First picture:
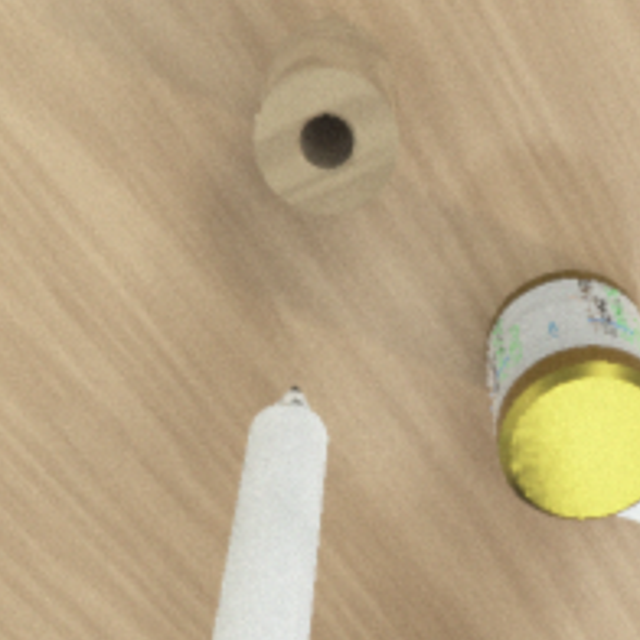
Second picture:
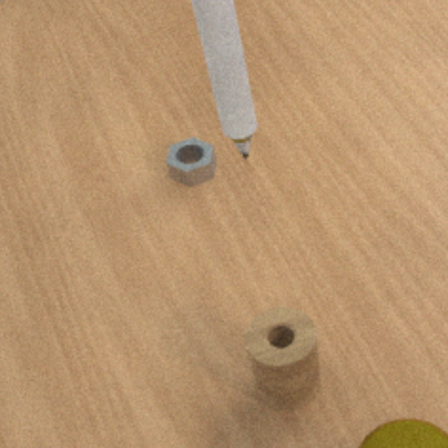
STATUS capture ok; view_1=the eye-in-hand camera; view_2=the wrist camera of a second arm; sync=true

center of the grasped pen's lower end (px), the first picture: [295, 388]
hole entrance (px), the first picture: [326, 143]
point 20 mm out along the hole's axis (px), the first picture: [322, 185]
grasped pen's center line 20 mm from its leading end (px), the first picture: [282, 481]
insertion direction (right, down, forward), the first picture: [0.00, -0.62, 0.79]
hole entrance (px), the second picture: [281, 335]
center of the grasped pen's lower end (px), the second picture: [246, 157]
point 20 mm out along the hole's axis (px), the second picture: [275, 301]
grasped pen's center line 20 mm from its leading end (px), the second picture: [233, 99]
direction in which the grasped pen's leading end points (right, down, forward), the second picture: [-0.02, 0.61, 0.80]
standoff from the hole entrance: 85.2 mm
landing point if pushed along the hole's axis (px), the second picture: [277, 338]
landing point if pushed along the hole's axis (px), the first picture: [320, 151]
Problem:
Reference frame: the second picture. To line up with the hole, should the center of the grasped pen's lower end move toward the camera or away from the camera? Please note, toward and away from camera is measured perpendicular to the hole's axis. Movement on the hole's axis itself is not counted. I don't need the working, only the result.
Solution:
away
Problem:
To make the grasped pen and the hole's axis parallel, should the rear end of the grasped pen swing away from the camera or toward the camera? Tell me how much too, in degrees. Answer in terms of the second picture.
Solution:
away, 1°
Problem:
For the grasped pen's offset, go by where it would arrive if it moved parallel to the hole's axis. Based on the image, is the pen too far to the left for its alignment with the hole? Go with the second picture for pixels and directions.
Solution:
Yes
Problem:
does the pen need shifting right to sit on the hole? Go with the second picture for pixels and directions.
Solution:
yes
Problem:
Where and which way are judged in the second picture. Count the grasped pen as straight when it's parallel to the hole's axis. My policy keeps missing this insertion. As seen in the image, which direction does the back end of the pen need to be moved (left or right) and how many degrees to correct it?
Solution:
Right, 2 degrees
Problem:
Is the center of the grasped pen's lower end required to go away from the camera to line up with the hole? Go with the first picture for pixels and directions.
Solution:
no
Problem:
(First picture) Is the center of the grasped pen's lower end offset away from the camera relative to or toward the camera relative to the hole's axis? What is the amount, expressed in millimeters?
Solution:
away, 1.3 mm
